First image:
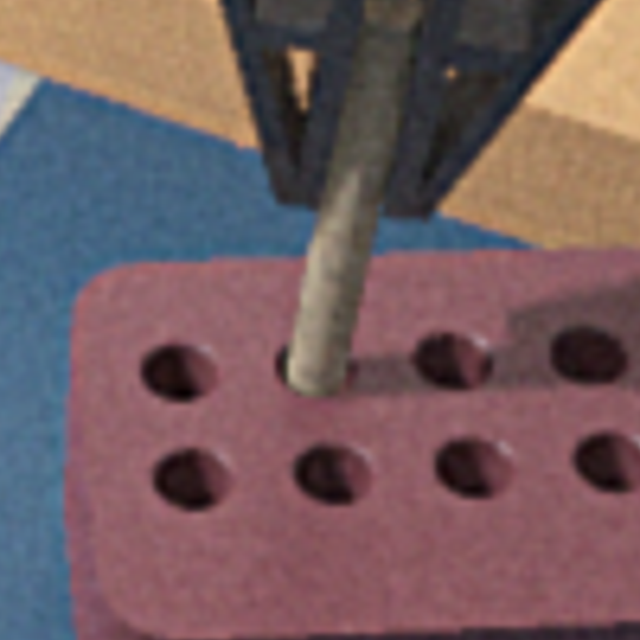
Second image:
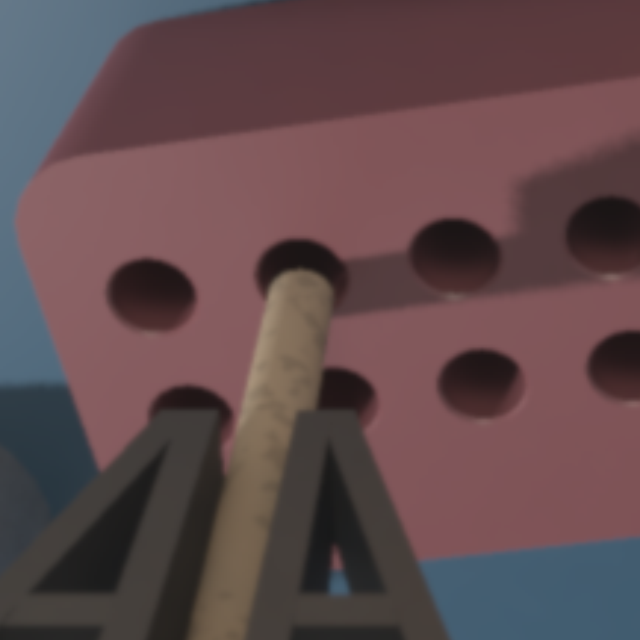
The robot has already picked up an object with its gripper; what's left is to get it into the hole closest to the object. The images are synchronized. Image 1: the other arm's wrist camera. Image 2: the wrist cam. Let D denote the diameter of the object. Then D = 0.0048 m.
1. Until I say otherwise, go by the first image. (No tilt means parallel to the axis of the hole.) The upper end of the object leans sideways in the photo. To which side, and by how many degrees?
Right, 2°
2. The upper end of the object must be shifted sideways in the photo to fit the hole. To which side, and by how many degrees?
Left, 2°
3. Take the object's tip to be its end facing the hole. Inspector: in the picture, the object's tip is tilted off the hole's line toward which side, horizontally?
Left
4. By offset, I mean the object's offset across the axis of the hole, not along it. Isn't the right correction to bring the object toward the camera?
No
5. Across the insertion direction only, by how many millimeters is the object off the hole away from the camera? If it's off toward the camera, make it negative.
-1.4 mm
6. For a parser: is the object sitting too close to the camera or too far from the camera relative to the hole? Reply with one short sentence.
It is too close to the camera.
